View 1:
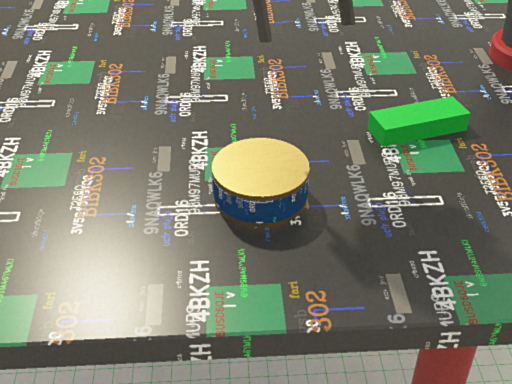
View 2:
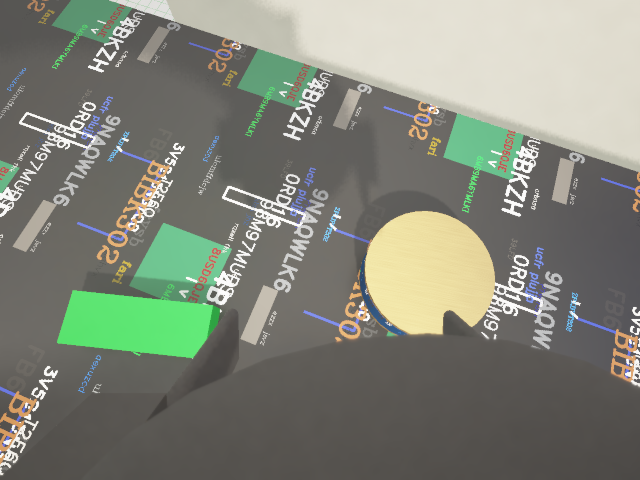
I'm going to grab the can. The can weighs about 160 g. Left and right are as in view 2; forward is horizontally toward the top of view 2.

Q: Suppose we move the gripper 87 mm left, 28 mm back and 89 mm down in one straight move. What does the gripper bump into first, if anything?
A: Nothing

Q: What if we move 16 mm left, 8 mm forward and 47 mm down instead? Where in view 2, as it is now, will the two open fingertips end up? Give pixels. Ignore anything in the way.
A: (226, 323) and (377, 324)

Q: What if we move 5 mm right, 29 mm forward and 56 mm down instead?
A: (271, 285) and (411, 286)

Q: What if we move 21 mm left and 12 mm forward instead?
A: (186, 302) and (383, 303)

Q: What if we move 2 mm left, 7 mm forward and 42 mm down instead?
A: (253, 324) and (408, 325)

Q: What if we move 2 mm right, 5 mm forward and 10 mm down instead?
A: (249, 323) and (436, 324)

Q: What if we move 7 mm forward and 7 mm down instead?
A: (244, 318) and (433, 320)

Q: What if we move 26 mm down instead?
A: (250, 337) and (421, 338)
